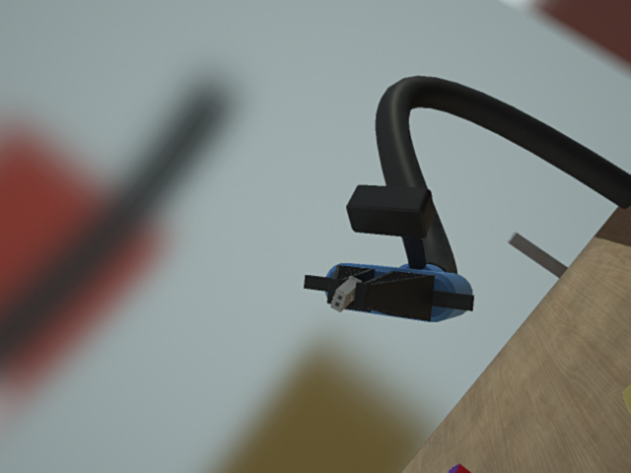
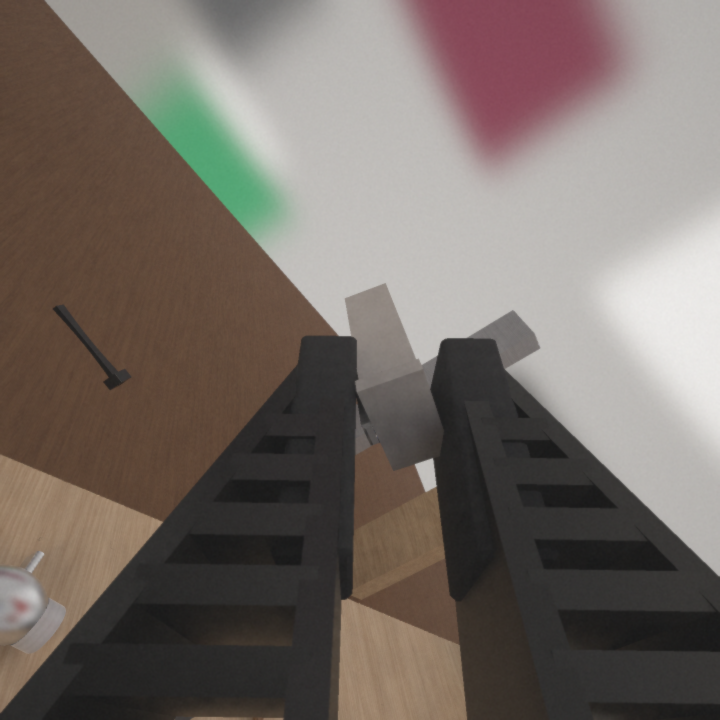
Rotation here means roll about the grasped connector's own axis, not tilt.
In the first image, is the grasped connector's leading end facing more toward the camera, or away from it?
toward
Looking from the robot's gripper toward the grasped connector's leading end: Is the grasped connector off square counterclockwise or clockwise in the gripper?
counterclockwise
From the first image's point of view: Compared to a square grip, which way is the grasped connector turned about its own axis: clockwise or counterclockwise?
clockwise
